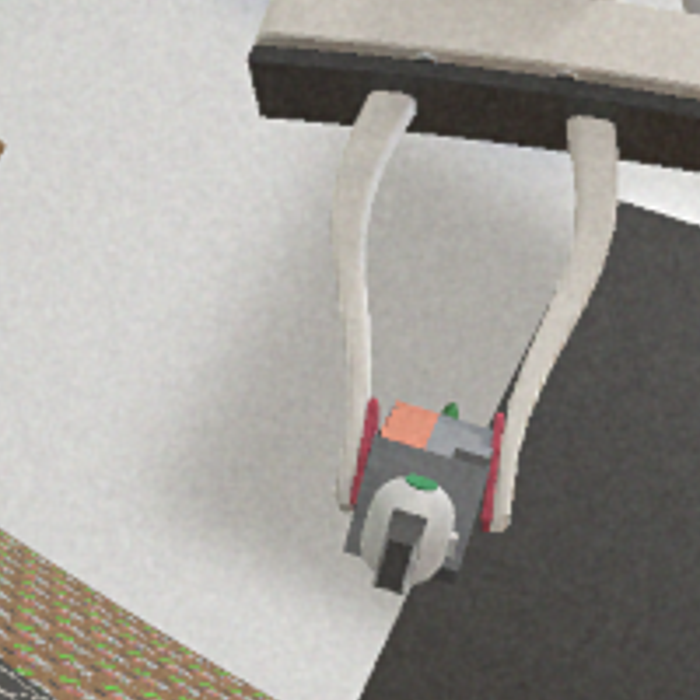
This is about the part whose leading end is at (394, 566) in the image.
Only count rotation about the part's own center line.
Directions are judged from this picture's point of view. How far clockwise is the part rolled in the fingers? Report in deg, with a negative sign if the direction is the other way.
10
